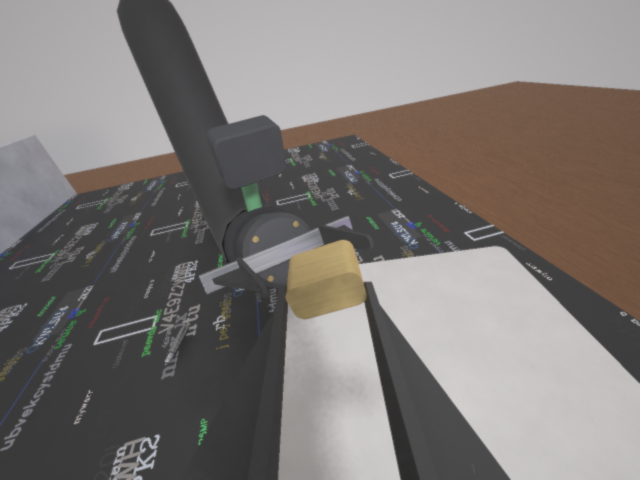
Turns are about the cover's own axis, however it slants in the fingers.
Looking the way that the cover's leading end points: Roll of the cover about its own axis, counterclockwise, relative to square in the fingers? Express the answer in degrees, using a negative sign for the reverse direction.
18
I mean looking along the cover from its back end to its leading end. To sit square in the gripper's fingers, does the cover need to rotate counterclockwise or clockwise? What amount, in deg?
Clockwise, 18°
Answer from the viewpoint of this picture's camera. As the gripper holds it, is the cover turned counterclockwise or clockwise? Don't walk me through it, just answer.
Counterclockwise
